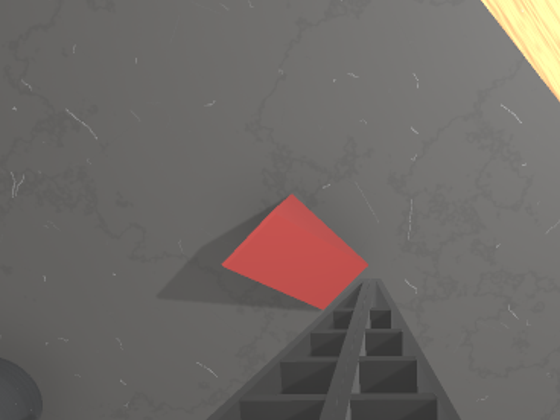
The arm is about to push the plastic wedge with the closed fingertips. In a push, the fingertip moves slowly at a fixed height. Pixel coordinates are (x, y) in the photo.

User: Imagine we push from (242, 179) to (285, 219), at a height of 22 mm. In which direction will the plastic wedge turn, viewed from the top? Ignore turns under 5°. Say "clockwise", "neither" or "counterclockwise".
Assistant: clockwise
